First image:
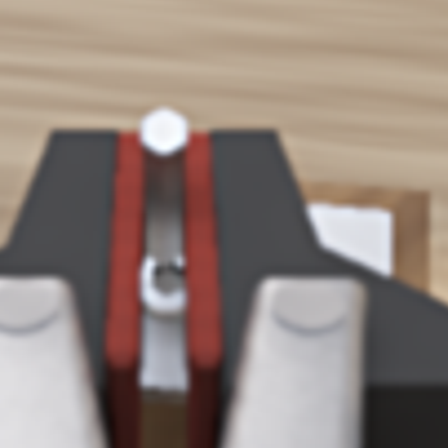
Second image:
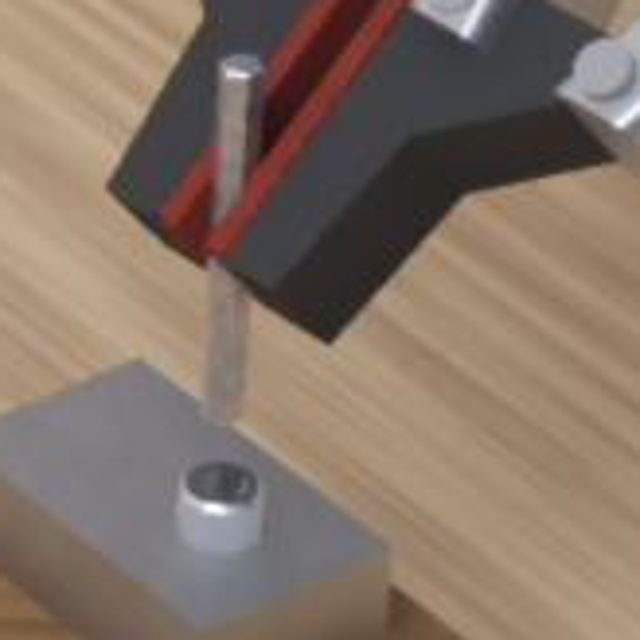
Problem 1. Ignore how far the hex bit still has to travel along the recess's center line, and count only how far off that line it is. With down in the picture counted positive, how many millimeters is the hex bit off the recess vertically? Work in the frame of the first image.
-0.9 mm
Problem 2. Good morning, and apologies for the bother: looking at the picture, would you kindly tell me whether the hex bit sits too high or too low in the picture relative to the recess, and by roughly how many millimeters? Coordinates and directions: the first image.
Too high, by 0.9 mm
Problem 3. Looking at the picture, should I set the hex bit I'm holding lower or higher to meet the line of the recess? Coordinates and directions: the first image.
lower
